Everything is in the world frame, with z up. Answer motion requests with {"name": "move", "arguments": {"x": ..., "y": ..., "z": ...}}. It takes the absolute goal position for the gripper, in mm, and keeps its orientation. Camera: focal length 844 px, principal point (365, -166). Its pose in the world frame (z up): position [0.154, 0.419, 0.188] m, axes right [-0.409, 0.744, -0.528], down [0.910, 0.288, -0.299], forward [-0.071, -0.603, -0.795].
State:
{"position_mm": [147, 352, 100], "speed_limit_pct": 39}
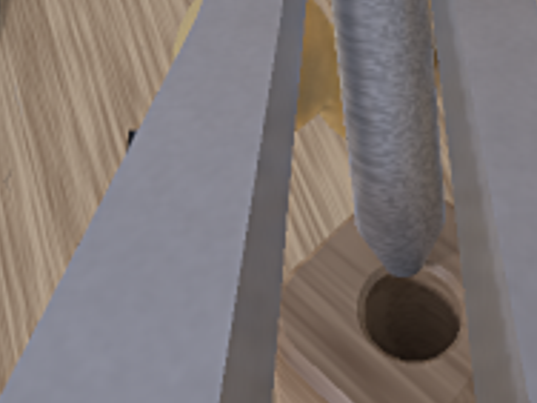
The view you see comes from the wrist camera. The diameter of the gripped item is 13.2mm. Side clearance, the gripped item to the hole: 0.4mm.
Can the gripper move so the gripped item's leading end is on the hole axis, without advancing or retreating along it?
{"name": "move", "arguments": {"x": 150, "y": 357, "z": 104}}

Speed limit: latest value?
39%
